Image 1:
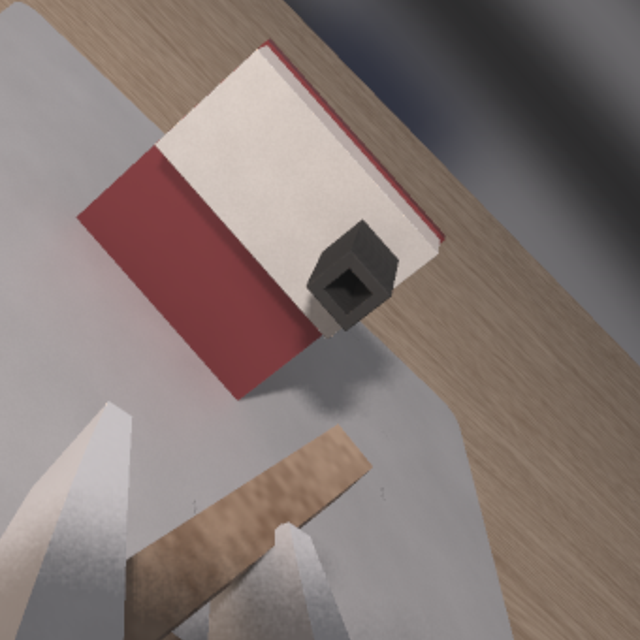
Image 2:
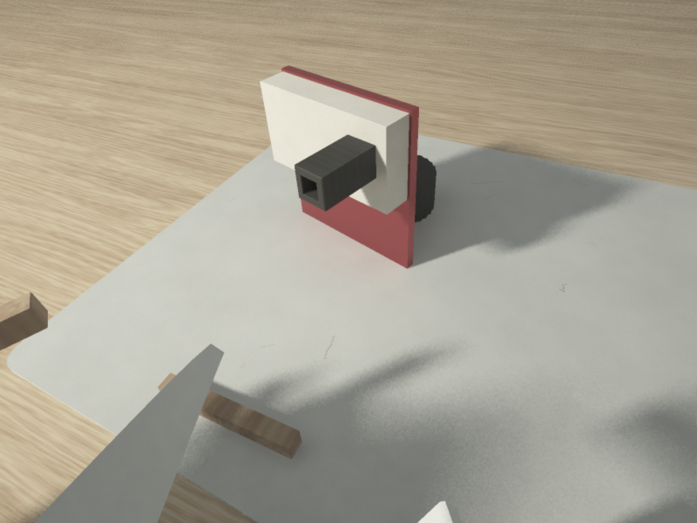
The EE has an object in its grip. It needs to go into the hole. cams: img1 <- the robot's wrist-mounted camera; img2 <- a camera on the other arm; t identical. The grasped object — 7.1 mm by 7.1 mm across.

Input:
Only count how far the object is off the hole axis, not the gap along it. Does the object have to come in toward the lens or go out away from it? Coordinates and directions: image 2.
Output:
out

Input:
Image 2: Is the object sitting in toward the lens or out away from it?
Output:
in

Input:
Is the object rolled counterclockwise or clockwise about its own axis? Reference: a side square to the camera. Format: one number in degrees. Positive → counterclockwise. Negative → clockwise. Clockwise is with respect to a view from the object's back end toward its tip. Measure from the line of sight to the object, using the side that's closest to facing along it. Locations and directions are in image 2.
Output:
-30

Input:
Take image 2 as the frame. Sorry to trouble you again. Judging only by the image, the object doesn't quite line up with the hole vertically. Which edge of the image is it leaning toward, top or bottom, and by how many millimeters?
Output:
Top, 10 mm

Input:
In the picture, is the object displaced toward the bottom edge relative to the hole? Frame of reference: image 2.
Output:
No

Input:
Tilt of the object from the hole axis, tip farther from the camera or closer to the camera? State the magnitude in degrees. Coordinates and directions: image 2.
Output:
Closer, 19 degrees

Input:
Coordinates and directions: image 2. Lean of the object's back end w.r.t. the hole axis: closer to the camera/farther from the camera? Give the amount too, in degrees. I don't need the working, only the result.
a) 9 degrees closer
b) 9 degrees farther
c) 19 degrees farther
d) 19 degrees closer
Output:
c

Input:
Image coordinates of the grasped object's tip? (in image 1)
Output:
(339,459)

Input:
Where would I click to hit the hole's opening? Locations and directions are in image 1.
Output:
(347,292)

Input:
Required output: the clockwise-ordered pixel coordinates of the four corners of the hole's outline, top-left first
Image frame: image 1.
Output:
(323,289), (349,268), (372,294), (346,315)

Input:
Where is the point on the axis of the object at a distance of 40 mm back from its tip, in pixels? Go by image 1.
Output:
(169,582)

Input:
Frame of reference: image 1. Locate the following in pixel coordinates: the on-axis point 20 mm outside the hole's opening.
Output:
(337,323)

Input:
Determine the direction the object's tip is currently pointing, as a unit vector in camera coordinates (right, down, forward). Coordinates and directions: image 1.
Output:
[0.53, -0.02, 0.85]

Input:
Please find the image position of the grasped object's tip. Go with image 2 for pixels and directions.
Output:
(40,309)

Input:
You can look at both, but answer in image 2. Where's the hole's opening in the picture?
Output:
(309,188)

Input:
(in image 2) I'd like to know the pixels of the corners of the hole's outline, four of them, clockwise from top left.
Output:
(300,175), (316,183), (318,202), (302,194)

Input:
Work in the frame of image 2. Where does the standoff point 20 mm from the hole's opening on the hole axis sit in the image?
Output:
(266,215)

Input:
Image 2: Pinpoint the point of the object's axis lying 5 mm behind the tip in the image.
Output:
(19,319)

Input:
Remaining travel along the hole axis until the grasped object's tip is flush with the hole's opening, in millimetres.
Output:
90 mm

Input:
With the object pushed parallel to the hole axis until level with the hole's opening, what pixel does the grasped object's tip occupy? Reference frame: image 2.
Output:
(305,158)

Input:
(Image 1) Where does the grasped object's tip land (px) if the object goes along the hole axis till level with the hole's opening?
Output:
(387,260)
